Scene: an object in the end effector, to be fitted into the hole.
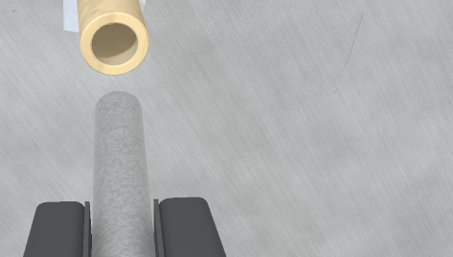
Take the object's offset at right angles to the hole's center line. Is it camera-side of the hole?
No.
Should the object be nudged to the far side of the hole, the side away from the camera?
No
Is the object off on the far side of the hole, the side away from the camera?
Yes
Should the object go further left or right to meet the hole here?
right
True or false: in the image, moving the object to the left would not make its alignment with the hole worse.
False
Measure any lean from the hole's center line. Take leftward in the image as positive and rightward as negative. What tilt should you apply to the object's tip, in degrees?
3°
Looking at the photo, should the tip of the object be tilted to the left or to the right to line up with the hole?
To the left.
